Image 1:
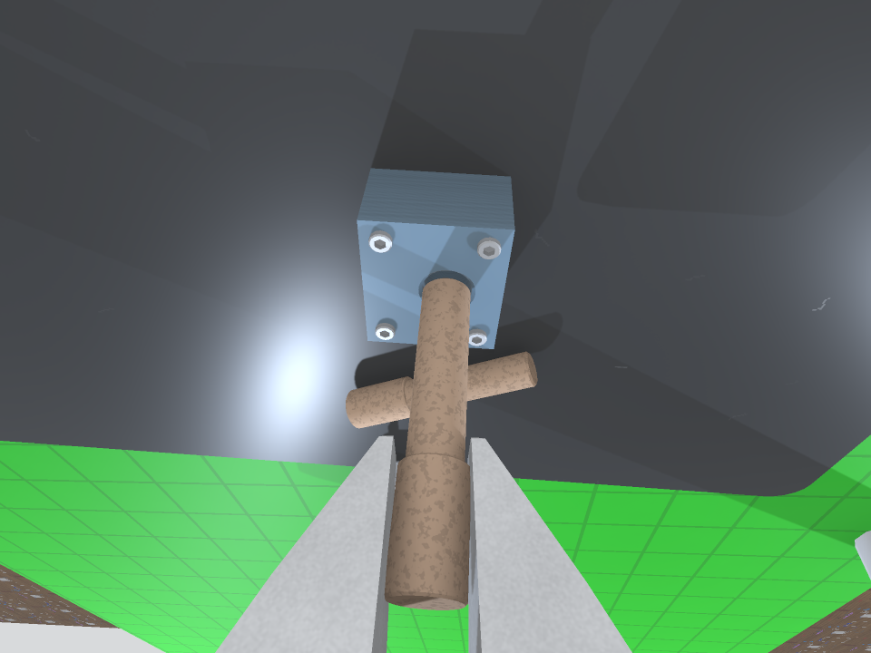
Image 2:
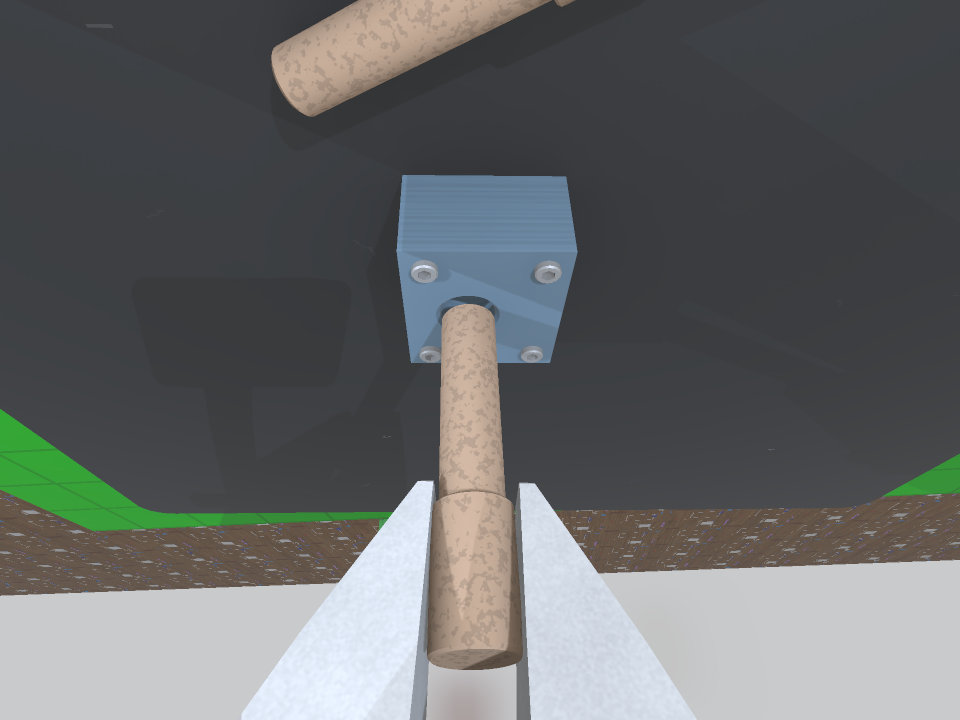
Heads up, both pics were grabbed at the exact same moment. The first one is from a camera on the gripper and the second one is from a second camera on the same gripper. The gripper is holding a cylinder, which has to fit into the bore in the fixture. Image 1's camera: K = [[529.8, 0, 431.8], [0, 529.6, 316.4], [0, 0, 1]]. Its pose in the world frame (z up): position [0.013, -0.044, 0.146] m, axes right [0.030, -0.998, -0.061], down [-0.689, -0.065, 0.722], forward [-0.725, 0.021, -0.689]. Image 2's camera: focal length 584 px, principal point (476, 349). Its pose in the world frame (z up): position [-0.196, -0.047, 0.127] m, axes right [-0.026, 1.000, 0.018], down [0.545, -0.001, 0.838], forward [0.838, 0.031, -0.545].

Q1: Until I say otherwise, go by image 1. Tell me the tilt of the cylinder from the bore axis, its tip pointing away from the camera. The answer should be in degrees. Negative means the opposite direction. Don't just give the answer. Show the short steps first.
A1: If it were straight, the cylinder would be seen about 44° from end-on
It's seen about 50° from end-on
Its rear end leans 50 - 44 = 6° further from the camera, so its tip points nearer to the camera
Answer: -6
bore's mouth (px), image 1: (446, 291)
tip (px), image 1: (446, 291)
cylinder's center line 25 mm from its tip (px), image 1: (440, 373)
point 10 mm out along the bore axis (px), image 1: (445, 319)
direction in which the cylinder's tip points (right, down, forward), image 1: [0.07, -0.80, 0.60]
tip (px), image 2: (468, 320)
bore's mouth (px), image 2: (467, 315)
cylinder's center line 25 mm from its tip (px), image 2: (470, 407)
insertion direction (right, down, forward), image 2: [-0.02, -0.84, 0.55]
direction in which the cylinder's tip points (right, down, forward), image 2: [-0.03, -0.77, 0.64]
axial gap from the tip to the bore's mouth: 0.8 mm
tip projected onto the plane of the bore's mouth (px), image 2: (468, 317)
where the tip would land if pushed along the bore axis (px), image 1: (446, 289)
